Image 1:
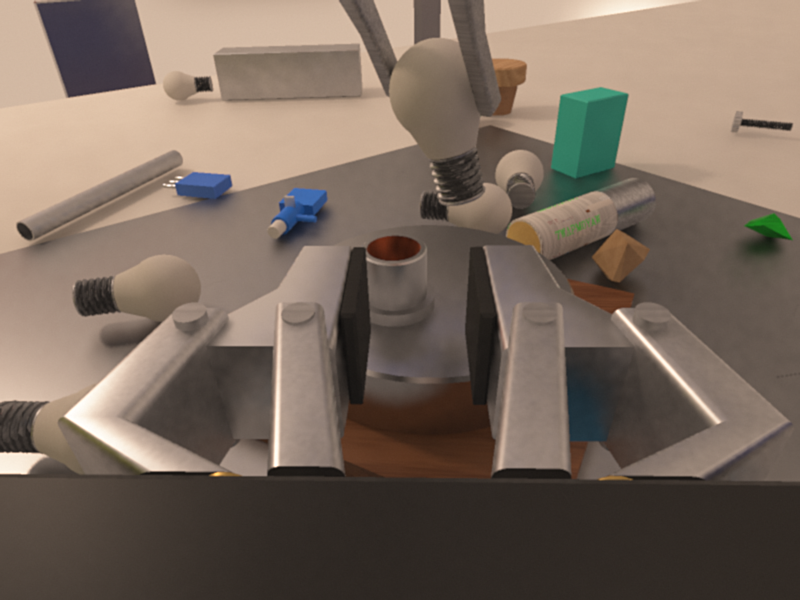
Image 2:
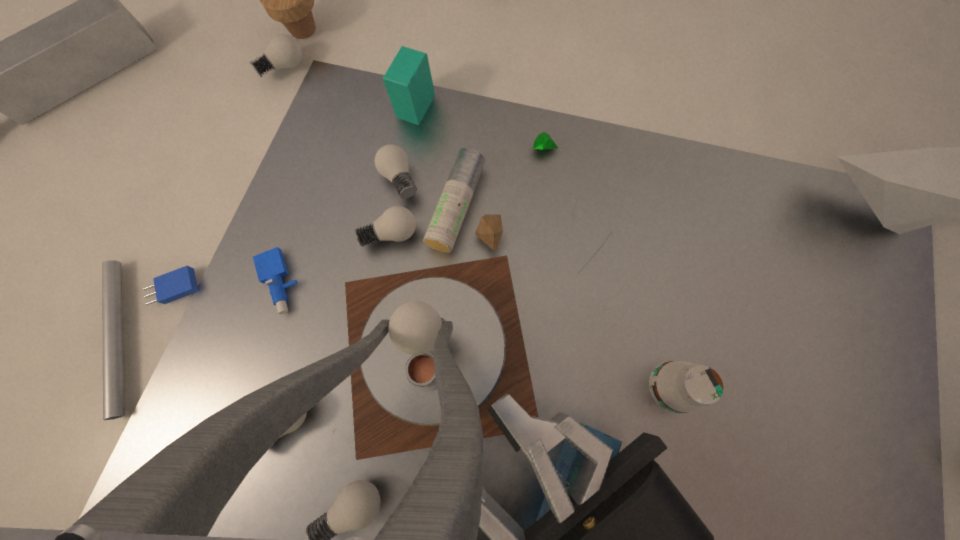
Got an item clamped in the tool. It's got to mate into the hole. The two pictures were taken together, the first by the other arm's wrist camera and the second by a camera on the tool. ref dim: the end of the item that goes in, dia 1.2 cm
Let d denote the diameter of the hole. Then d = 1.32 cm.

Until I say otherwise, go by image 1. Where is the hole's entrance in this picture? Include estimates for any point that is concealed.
(393, 247)
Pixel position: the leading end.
(462, 196)
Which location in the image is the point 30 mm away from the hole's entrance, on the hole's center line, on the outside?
(389, 122)
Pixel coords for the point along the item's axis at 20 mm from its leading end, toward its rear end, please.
(443, 115)
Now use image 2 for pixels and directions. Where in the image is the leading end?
(438, 330)
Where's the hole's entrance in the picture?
(421, 368)
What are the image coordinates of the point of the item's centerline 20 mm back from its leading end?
(421, 328)
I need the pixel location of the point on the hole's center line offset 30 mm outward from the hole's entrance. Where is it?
(408, 363)
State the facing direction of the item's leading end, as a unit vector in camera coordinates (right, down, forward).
[0.26, 0.18, 0.95]
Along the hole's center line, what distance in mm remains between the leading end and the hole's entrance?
9.5 mm
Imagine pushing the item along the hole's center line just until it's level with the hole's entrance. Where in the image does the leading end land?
(440, 333)
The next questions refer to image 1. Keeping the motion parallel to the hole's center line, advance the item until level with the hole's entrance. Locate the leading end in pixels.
(460, 231)
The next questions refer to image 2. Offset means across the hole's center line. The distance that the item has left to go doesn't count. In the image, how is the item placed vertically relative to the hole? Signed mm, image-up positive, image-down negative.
+16.8 mm
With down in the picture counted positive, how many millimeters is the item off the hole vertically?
-16.8 mm
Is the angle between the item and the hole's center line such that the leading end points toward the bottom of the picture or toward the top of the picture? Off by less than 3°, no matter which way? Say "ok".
Up
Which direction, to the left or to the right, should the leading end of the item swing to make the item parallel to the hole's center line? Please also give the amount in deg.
Left, 13°
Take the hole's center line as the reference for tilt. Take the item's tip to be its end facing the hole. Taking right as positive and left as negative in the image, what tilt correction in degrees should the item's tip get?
-13°
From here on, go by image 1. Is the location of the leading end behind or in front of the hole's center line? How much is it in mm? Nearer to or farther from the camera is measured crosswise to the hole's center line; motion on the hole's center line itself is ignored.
Behind, 8.9 mm
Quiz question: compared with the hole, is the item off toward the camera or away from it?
Away from it
